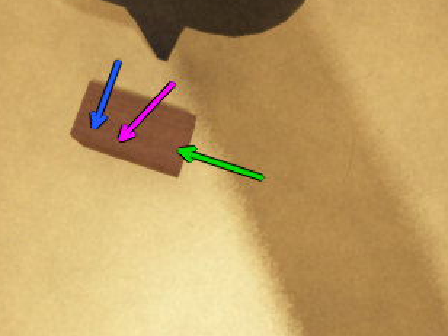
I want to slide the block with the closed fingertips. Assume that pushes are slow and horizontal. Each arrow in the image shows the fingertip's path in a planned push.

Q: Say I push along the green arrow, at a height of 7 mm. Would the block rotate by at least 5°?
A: No.
